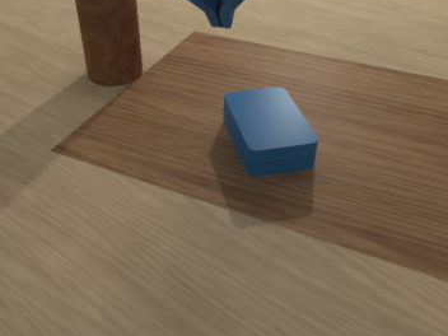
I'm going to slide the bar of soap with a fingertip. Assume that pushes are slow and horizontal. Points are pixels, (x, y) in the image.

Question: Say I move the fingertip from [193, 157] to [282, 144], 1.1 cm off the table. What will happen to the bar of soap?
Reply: It slides, and turns counterclockwise by about 40° (seen from above).
